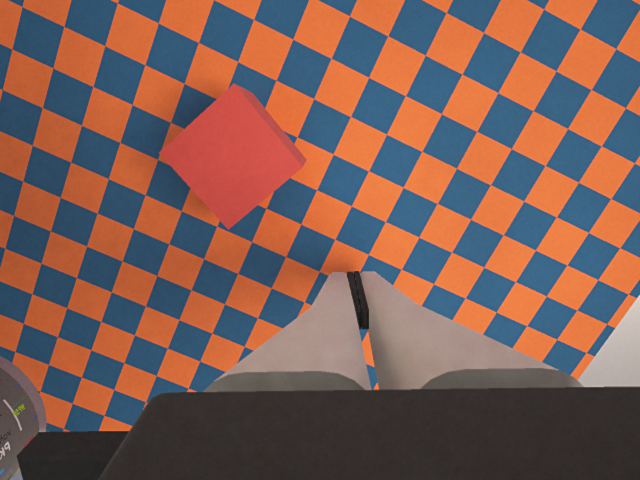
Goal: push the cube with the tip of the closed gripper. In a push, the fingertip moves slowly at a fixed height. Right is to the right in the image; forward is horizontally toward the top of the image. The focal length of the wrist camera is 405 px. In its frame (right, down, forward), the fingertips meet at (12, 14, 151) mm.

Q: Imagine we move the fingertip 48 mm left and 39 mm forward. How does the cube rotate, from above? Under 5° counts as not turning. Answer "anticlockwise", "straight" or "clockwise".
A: clockwise
